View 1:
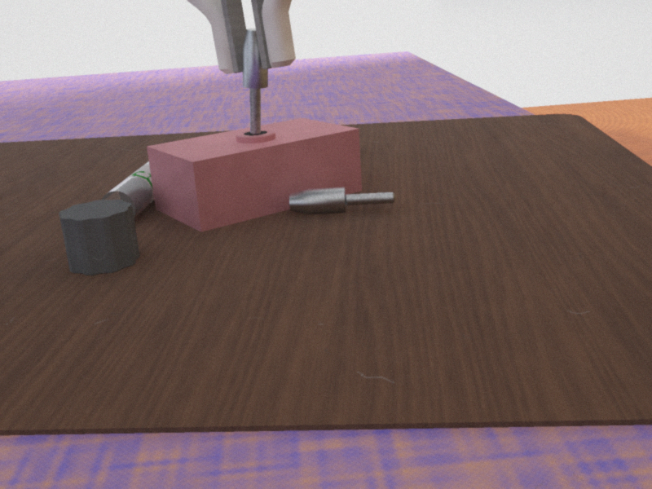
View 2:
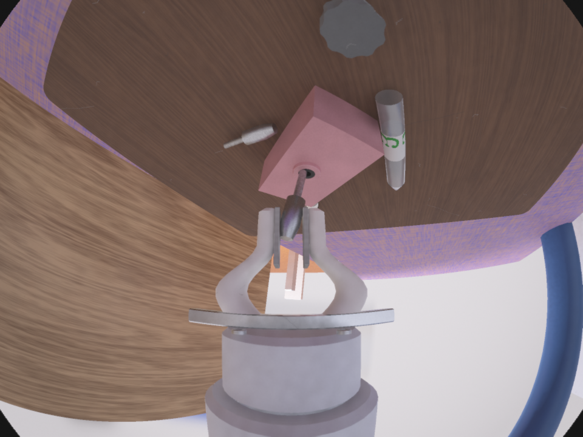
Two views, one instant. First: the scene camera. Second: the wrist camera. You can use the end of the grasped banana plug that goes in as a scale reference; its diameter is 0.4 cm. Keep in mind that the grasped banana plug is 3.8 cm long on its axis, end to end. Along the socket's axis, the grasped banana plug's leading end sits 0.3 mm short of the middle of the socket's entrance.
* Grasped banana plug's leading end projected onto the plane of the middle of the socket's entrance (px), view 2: (303, 170)
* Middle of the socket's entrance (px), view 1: (255, 133)
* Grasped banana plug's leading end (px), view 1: (255, 133)
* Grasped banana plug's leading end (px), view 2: (303, 171)
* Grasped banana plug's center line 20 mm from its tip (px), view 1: (255, 80)

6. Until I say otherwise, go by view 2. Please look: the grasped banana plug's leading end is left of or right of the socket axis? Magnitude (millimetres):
1.8 mm left

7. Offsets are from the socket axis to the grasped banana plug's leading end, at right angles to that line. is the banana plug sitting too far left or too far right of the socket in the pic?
too far left
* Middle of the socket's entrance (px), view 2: (306, 173)
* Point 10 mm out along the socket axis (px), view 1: (253, 106)

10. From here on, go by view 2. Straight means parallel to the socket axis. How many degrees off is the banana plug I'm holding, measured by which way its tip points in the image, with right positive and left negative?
7°

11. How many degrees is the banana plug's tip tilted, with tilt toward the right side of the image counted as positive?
7°
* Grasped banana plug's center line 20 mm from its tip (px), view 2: (295, 203)
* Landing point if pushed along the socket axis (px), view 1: (255, 134)
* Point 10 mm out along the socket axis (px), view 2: (305, 189)
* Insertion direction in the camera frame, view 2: [0.10, -0.91, 0.39]

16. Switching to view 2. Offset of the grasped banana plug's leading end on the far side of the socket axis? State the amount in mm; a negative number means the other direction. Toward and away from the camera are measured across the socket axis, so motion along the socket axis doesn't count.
-2.7

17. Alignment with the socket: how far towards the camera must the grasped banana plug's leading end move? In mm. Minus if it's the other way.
-2.7
